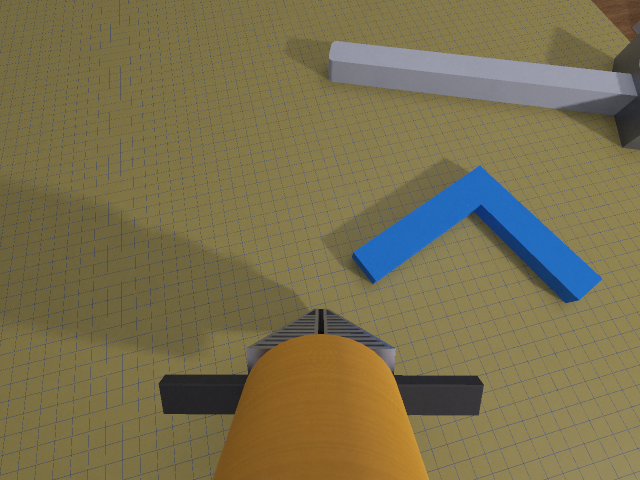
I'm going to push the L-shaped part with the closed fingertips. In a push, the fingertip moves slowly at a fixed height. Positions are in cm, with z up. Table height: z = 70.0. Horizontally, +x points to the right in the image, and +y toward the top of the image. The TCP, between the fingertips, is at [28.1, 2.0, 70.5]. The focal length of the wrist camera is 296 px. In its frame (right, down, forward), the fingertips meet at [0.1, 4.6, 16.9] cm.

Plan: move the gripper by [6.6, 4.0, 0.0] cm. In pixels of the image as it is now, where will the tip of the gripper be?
[427, 255]

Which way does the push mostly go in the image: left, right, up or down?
right

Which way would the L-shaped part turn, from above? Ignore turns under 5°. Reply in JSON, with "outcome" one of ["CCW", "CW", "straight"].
{"outcome": "straight"}
